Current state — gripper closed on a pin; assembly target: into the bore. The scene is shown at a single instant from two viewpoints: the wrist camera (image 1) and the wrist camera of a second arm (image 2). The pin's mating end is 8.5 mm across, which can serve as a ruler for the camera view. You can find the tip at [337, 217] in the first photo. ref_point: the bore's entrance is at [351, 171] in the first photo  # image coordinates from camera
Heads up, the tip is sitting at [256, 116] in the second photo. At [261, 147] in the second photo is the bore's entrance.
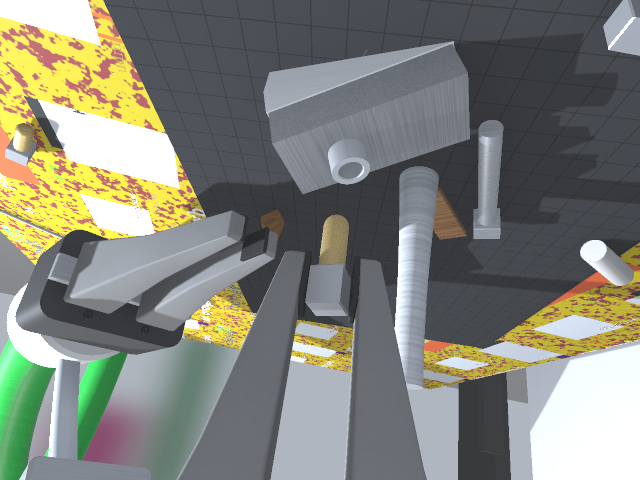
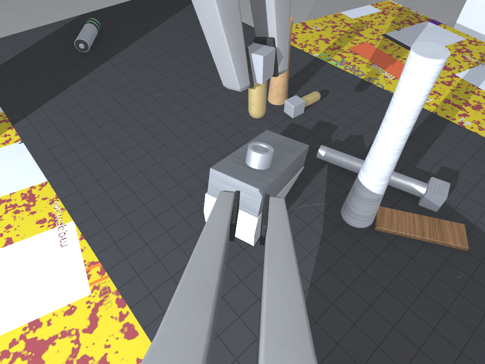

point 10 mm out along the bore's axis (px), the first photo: [356, 192]
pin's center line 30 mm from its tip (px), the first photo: [328, 297]
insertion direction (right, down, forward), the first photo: [-0.15, -0.83, 0.54]
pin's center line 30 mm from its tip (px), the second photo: [258, 58]
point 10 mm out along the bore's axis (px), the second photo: [264, 131]
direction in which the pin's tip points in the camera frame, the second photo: [0.02, 0.71, 0.70]
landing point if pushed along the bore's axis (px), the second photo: [250, 151]
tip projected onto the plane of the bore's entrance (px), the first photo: [328, 174]
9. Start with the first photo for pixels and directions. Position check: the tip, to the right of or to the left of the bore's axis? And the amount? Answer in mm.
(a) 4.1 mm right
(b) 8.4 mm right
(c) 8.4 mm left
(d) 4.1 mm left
c
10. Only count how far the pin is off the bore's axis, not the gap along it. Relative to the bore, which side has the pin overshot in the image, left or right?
Left
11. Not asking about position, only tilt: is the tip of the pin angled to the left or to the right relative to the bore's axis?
right
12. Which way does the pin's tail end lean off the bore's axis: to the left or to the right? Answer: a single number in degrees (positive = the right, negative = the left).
-15
